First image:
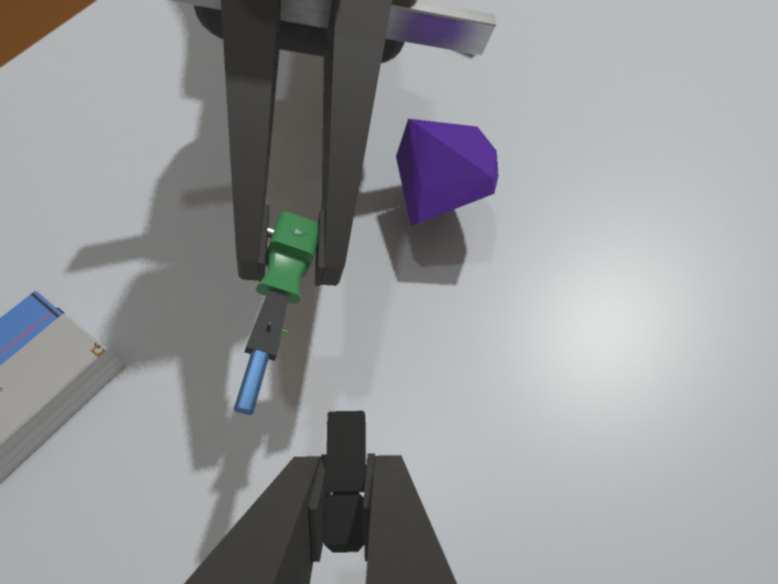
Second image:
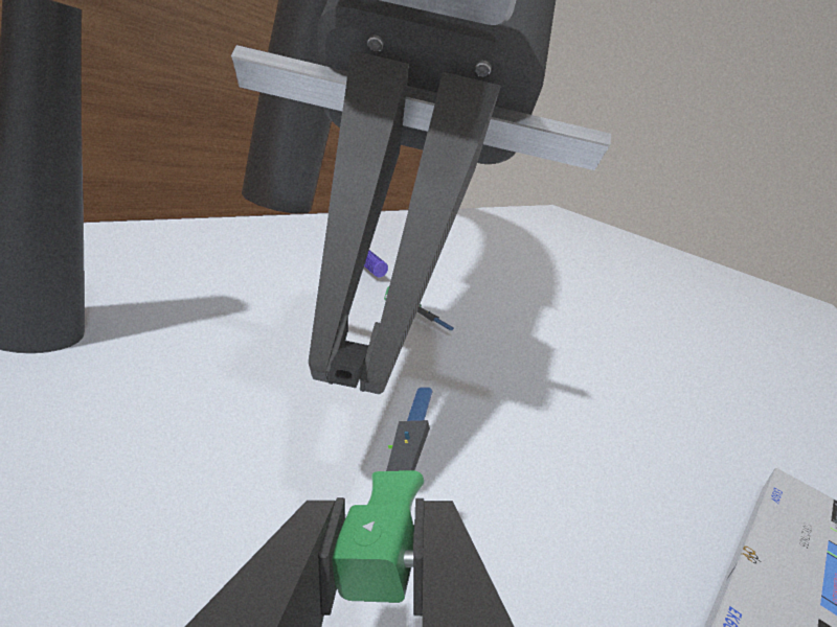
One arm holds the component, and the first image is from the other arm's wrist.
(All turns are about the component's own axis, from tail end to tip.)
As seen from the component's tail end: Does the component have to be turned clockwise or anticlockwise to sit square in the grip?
clockwise
